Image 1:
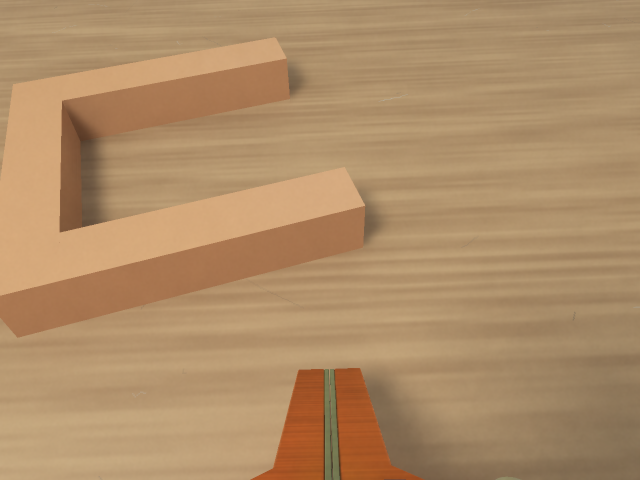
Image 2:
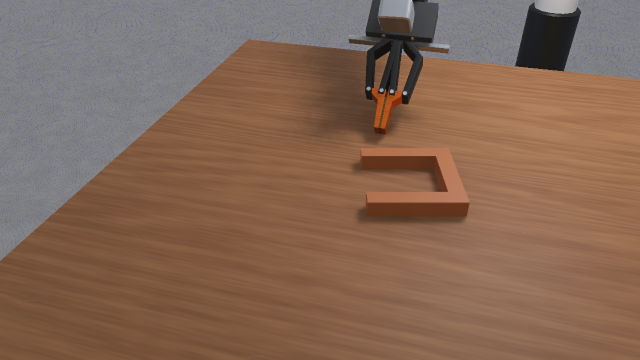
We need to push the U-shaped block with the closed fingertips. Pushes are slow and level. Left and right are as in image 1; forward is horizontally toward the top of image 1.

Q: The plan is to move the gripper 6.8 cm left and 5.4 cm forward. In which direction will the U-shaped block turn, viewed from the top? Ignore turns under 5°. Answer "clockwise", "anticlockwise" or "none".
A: clockwise
